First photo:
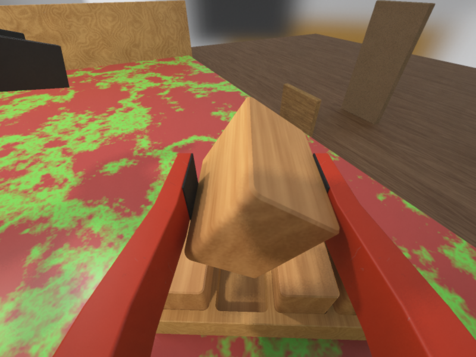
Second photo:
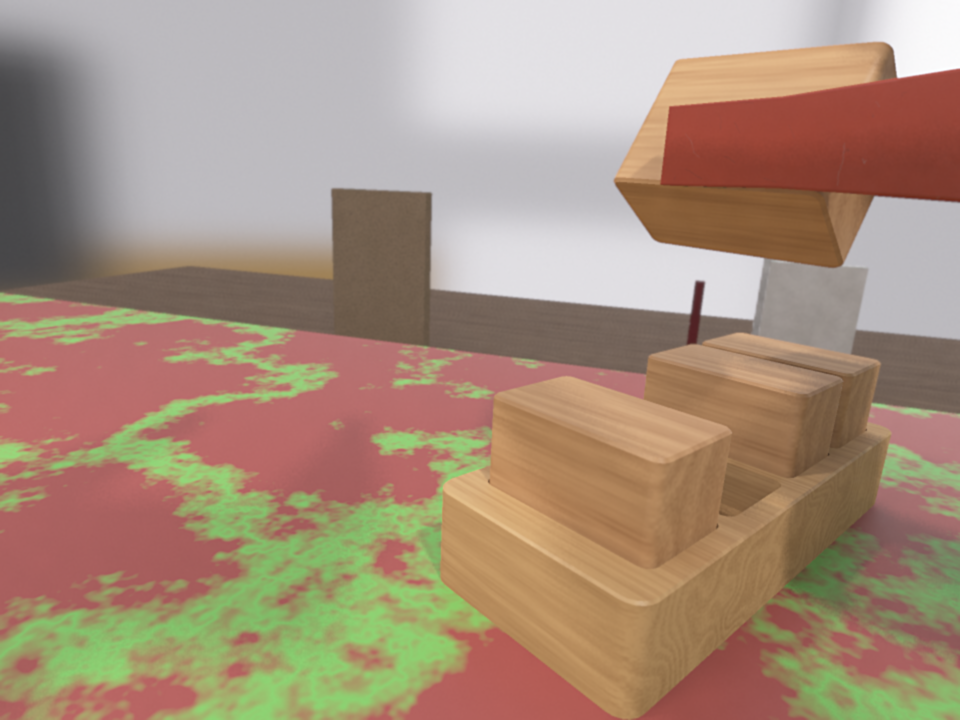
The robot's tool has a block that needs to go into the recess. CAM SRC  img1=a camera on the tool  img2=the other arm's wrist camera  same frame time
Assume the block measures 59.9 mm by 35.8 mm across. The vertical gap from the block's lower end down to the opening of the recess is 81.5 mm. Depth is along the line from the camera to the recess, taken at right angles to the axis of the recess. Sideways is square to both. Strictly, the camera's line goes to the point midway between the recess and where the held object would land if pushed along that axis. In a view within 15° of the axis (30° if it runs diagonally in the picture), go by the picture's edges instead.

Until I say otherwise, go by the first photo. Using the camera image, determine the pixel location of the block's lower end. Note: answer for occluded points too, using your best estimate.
[227, 211]

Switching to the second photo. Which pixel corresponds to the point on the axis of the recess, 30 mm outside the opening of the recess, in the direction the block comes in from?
[683, 381]

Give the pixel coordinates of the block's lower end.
[720, 223]

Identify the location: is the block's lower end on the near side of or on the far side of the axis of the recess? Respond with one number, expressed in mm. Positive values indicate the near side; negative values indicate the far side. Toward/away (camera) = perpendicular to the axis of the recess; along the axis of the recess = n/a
12

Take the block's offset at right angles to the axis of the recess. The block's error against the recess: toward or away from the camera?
Toward

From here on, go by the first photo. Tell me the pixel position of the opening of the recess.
[242, 268]

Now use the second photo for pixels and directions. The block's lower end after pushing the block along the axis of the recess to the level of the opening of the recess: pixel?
[683, 482]

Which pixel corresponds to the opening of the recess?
[671, 465]

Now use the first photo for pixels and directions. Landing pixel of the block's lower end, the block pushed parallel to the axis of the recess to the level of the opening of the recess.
[231, 280]

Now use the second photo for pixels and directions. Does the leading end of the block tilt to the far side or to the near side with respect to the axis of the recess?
Near side

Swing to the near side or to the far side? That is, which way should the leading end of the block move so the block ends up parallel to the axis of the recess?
Far side

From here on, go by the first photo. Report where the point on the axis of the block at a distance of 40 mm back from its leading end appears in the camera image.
[279, 159]

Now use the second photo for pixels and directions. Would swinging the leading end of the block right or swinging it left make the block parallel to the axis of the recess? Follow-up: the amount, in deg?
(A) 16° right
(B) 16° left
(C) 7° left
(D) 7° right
A

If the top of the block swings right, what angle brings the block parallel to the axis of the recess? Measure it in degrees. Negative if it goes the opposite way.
-16

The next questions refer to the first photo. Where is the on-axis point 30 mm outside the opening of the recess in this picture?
[242, 248]

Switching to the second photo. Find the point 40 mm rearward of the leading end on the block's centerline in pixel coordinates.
[777, 107]

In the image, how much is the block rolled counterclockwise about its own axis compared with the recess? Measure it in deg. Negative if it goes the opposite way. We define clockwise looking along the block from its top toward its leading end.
2

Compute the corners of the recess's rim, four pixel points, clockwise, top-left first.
[568, 449], [628, 426], [785, 483], [731, 519]
